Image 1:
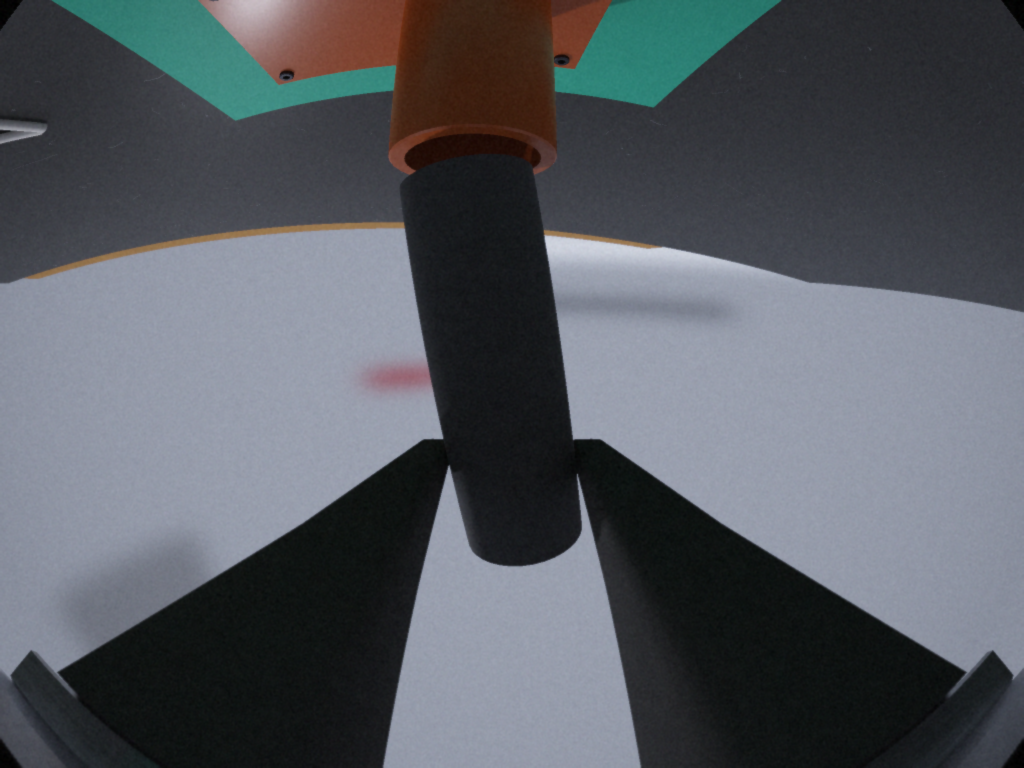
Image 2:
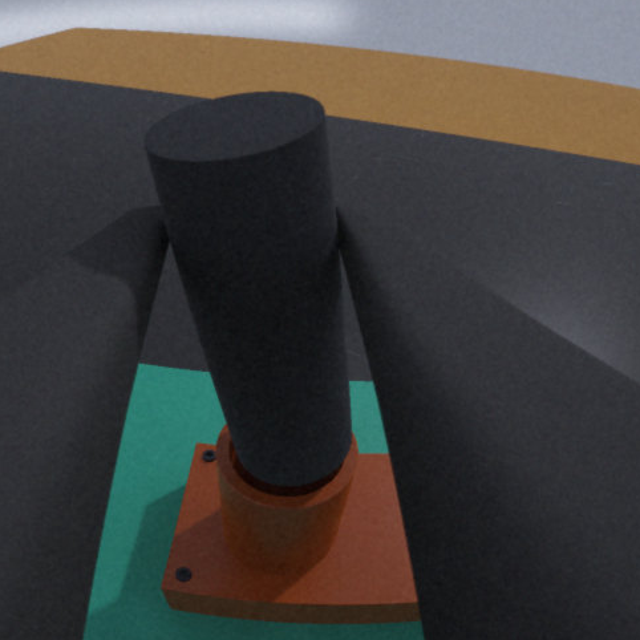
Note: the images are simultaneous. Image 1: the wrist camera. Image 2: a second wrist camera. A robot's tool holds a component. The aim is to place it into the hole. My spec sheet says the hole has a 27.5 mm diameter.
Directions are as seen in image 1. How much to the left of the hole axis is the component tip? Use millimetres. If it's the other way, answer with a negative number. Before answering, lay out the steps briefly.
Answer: Tip at (466, 180), hole at (472, 159)
Gap along the axis ≈ 4.3 mm
Pushed straight in, it lands at (466, 160)
Its miss has a component of 6.0 px to the left
Scale that way ≈ 4.96 px/mm
Offset = 6.0 / 4.96 = 1.2 mm
So: 1.2

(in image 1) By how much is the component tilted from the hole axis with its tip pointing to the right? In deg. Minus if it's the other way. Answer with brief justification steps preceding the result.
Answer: Tip at (466, 180)
50 mm back along its center line: (505, 419)
If it were straight, that would be at (468, 421)
The difference has a component of 36.7 px to the right
At about 4.77 px/mm, that's 36.7 / 4.77 = 7.7 mm
Its back end leans asin(7.7 / 50) = 9° that way, so its tip points to the left
So: -9

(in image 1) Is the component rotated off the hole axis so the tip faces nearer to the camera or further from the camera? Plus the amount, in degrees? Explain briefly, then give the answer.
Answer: If it were straight, the component would be seen about 73° from end-on
It's seen about 71° from end-on
Its back end leans 73 - 71 = 2° nearer to the camera, so its tip points further from the camera
So: 2 degrees further
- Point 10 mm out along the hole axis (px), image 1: (472, 205)
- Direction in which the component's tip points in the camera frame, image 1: [-0.16, -0.96, -0.21]
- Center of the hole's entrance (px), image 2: (287, 448)
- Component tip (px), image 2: (293, 437)
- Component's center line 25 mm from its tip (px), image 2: (280, 369)
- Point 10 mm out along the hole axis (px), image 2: (289, 424)
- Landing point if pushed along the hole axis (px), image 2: (292, 447)
